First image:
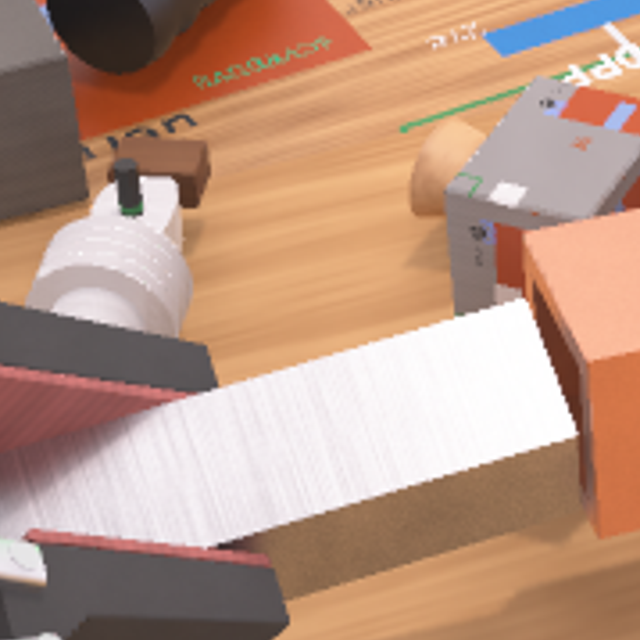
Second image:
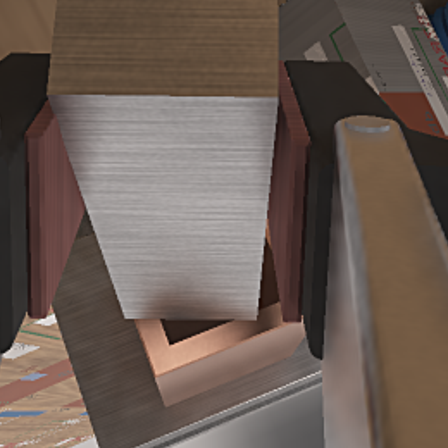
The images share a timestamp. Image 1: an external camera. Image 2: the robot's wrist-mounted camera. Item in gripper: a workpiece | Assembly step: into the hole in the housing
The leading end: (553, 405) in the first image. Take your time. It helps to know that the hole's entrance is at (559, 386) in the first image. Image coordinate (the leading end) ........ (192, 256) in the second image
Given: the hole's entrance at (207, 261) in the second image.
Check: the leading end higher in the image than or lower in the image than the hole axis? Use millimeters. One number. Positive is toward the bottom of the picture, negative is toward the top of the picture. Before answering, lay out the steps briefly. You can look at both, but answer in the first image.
Leading end at (553, 405), hole at (559, 386)
Gap along the axis ≈ 1.8 mm
Pushed straight in, it lands at (564, 403)
Its miss has a component of 17.8 px toward the bottom of the picture
Scale that way ≈ 6.51 px/mm
Offset = 17.8 / 6.51 = 2.7 mm
Answer: 2.7

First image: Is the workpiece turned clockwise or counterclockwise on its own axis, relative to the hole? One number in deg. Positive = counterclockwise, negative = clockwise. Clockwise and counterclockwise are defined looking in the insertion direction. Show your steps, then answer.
Across its leading end, its midline runs from (528, 338) to (579, 473)
Matched to the hole, that would run from (531, 359) to (576, 453)
So it's rolled about 22° clockwise
Answer: -22

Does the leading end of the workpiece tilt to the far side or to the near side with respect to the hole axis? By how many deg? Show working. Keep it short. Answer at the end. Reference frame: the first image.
If it were straight, the workpiece would be seen about 79° from end-on
It's seen about 83° from end-on
Its back end leans 83 - 79 = 4° to the far side, so its leading end points to the near side
Answer: near side, 4°

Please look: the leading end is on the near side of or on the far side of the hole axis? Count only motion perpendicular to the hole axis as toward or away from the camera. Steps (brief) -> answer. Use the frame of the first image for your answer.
The first image: leading end at (553, 405), hole at (559, 386)
The second image: leading end at (192, 256), hole at (207, 261)
Let g be the gap along the axis, d the offset away from the first image's camera, and s the offset downward in the first image
s ≈ 2.7 mm
In the first image it looks 1.5 mm out along the axis: 0.98 g + 0.2 d = 1.5
In the second image it looks 0.8 mm out along the axis: 0.21 g + 0.87 d + 0.45 s = 0.8
Solving: g = 1.7 mm, d = -0.9 mm
Answer: near side

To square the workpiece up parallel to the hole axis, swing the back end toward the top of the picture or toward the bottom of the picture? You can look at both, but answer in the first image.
up

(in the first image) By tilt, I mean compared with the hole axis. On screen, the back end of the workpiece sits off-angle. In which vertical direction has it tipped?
Down

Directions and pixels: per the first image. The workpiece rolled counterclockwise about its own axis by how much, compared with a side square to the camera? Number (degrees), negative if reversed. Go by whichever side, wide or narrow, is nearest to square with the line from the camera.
28
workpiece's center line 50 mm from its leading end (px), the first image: (239, 500)
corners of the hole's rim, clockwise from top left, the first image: (531, 274), (579, 368), (587, 498), (540, 403)
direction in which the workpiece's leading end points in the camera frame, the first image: [0.93, -0.30, 0.22]
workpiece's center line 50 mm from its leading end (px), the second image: (182, 151)
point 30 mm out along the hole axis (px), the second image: (209, 223)
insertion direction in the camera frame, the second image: [-0.04, 0.36, 0.93]
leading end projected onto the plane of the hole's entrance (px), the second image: (192, 258)

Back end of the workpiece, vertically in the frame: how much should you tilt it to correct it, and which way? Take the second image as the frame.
6°, down
